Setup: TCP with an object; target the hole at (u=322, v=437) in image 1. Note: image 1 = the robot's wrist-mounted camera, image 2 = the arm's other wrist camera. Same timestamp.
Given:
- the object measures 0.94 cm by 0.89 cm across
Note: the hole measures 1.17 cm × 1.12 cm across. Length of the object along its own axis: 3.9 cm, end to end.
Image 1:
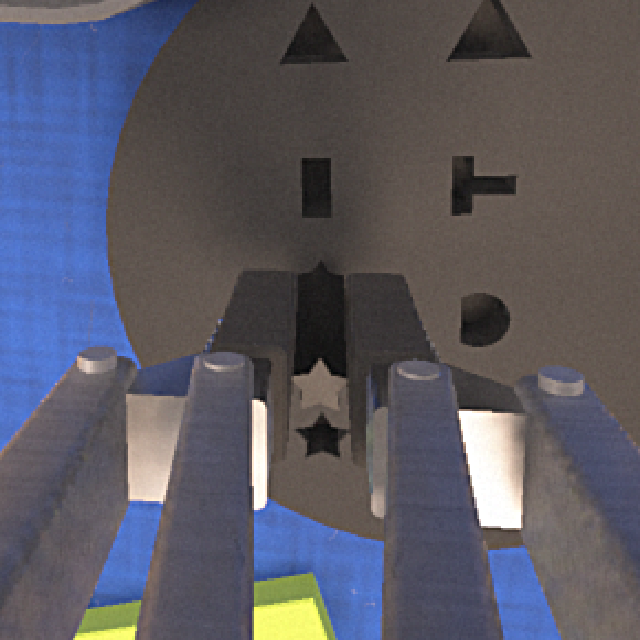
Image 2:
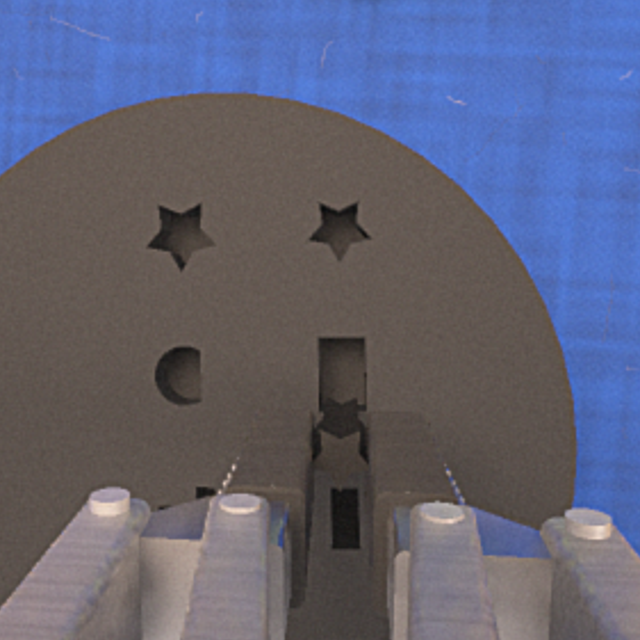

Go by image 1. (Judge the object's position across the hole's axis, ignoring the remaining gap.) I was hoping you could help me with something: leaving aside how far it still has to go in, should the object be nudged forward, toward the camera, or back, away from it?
back

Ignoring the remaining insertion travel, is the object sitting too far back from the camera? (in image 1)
No.

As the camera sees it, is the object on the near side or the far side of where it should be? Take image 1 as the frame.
the near side
